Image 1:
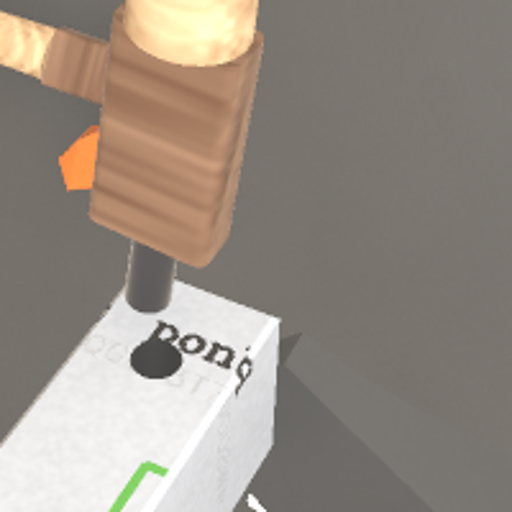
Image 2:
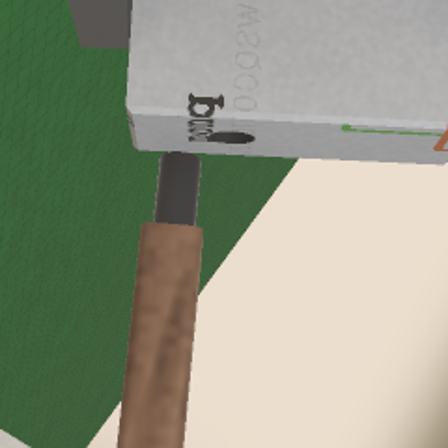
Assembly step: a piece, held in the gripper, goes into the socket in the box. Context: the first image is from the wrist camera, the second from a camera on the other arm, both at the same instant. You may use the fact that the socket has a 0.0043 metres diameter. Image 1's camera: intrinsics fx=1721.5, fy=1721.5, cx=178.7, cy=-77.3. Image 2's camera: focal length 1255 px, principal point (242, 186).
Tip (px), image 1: (147, 297)
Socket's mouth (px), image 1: (156, 359)
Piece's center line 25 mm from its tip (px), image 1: (183, 60)
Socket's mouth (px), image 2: (232, 137)
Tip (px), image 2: (181, 158)
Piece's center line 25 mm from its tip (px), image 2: (154, 422)
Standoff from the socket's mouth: 1.4 mm
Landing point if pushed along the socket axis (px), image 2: (181, 144)
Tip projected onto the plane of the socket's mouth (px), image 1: (147, 309)
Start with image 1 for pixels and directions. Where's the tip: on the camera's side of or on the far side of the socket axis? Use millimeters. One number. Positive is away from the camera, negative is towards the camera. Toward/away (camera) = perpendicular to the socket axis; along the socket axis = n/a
5.7
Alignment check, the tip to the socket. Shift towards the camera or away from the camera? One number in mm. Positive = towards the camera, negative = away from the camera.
5.7
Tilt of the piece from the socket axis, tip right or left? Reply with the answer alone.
Left
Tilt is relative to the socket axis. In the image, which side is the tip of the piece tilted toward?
Left
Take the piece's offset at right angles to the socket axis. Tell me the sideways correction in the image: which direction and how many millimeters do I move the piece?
Right, 0.8 mm
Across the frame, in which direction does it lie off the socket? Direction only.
left
